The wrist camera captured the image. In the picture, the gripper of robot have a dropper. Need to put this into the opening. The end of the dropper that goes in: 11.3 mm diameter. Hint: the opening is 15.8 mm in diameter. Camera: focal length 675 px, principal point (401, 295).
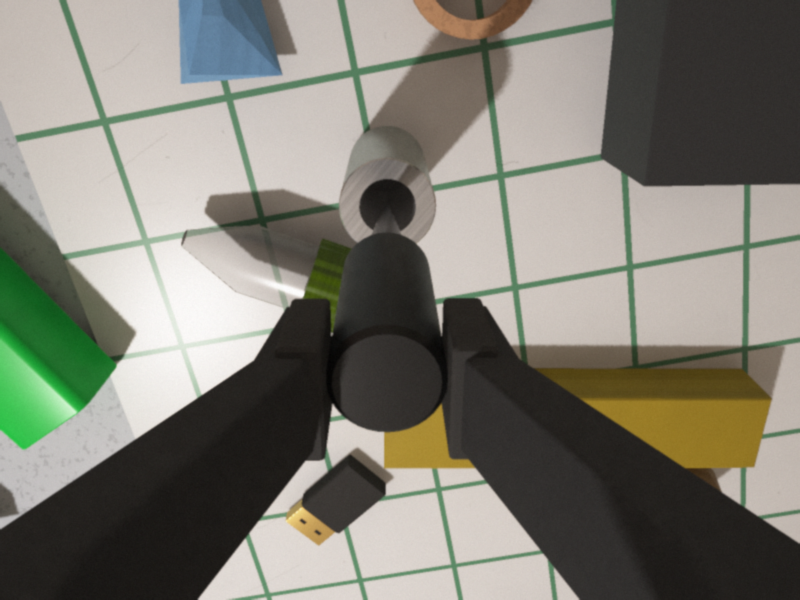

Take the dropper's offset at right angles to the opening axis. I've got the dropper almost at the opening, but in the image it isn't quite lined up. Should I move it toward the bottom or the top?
bottom

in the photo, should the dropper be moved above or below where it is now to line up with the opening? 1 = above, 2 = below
2
